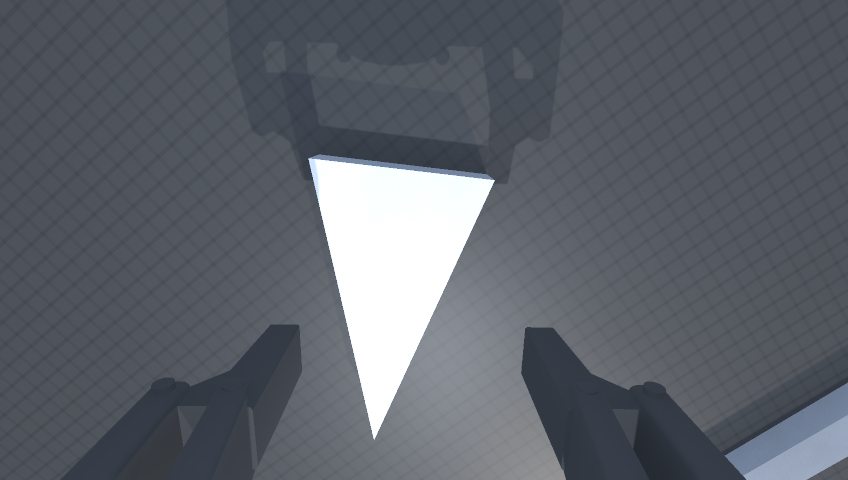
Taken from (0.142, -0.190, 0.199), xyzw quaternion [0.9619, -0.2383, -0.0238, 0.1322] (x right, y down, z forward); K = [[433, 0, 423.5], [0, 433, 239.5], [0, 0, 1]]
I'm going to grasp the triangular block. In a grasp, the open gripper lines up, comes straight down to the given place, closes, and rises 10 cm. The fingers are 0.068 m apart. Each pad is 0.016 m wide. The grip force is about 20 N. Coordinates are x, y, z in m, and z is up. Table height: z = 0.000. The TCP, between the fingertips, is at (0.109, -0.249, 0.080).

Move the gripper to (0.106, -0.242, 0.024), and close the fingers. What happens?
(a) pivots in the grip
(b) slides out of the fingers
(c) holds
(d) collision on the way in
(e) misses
e

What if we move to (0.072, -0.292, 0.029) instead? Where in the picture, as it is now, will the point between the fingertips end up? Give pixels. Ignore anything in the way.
(384, 402)

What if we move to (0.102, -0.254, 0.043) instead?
(402, 318)
